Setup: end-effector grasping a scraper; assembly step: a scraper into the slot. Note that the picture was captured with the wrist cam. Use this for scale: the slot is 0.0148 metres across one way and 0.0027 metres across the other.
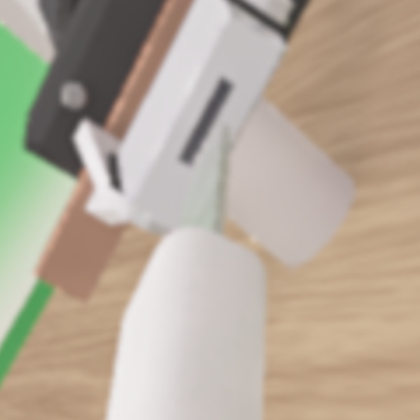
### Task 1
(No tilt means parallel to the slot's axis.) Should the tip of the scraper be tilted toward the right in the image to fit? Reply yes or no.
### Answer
no

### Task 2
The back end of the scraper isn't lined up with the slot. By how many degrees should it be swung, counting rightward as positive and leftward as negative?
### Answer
+8°

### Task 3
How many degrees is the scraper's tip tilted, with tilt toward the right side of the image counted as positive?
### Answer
8°

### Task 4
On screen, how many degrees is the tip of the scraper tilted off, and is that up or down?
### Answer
14°, up

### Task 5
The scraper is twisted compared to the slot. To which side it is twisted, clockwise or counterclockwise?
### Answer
Counterclockwise
